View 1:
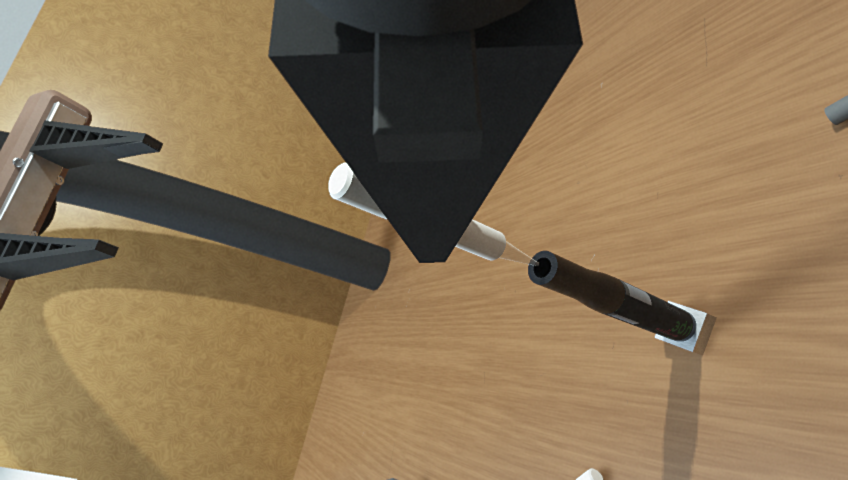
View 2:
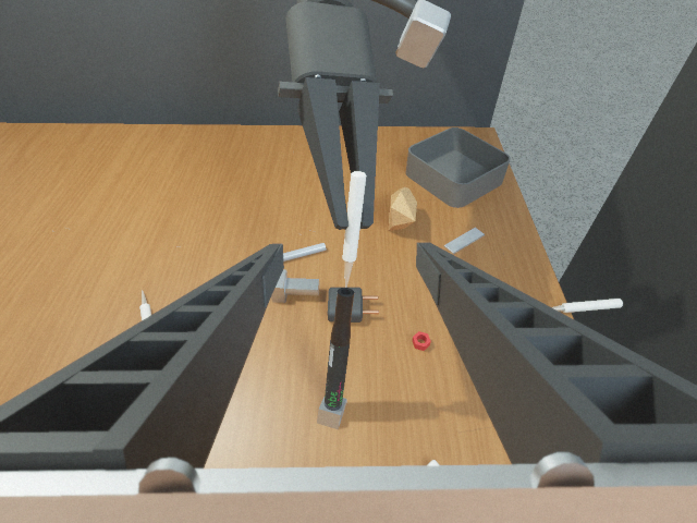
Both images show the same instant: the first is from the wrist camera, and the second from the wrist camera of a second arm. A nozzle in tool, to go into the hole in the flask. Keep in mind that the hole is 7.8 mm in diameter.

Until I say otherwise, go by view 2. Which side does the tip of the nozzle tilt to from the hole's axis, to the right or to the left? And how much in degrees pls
0°
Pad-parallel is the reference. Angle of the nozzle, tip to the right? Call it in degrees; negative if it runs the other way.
0
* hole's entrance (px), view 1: x=542, y=267
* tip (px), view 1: x=537, y=264
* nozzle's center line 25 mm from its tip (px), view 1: x=493, y=245
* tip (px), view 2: x=346, y=286
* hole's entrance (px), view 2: x=345, y=292
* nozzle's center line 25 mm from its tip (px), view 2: x=349, y=258
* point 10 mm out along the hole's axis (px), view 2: x=347, y=280
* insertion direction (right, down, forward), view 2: [-0.10, 0.87, 0.48]
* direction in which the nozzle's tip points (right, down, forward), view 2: [-0.10, 0.87, 0.48]
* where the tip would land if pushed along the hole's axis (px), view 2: x=345, y=291
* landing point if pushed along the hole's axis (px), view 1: x=544, y=267
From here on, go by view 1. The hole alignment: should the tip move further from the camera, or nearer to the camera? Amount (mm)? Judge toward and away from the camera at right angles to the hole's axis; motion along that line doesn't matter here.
1 mm further
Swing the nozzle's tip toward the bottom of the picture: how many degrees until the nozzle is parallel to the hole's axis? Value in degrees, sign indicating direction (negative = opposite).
0
